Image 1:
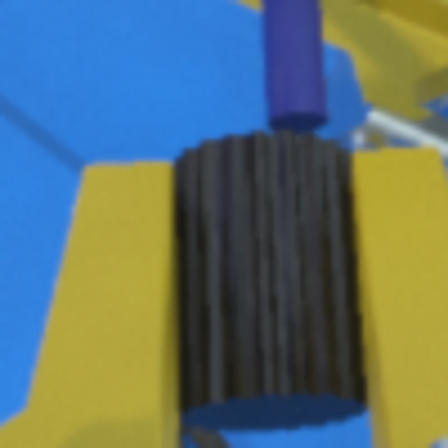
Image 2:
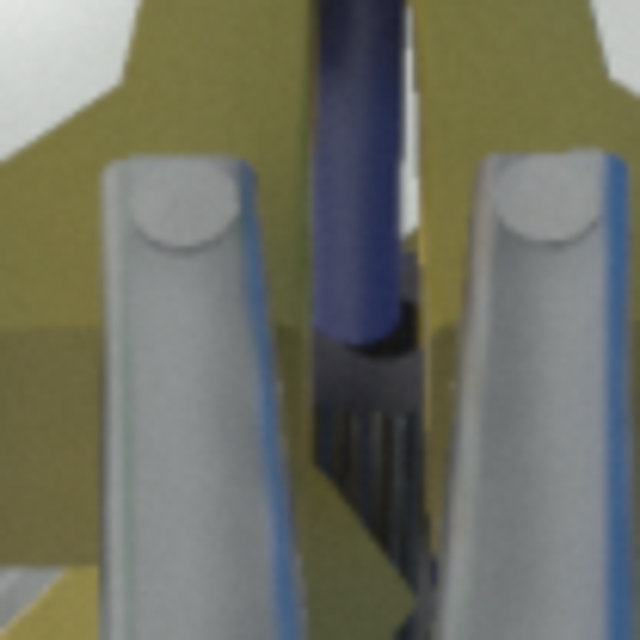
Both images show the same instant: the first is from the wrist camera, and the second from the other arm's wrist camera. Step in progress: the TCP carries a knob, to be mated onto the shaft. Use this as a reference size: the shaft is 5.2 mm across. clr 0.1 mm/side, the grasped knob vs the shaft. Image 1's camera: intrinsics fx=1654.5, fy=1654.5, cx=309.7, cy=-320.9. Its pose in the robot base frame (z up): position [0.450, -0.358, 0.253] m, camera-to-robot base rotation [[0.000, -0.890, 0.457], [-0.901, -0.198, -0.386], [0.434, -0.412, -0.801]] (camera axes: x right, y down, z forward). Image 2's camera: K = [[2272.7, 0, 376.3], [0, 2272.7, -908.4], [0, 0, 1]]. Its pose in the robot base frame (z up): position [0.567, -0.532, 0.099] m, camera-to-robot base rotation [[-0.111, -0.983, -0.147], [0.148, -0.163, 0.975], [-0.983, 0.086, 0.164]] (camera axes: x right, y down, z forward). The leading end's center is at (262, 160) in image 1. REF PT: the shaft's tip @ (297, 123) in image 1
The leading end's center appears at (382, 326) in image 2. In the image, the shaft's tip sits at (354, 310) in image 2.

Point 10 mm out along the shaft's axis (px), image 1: (304, 245)
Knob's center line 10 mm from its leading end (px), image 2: (378, 478)
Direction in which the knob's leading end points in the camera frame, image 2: [0.02, -0.99, -0.17]
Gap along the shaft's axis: 3 mm
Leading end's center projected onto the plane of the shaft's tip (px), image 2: (384, 281)
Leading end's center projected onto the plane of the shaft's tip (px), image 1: (261, 125)
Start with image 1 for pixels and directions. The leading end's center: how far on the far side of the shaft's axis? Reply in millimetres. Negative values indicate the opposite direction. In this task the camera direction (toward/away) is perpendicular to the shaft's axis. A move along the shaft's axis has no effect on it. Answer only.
0
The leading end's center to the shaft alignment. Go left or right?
Right
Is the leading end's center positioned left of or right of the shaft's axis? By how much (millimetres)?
3 mm left
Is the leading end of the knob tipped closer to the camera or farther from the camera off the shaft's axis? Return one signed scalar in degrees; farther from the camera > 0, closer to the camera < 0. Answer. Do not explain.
0.0
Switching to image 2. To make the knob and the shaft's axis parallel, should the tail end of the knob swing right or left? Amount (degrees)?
0.0°
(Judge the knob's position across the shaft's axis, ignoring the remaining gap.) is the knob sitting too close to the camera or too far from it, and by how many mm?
too far from the camera, 3 mm
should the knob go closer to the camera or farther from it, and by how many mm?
closer to the camera, 3 mm
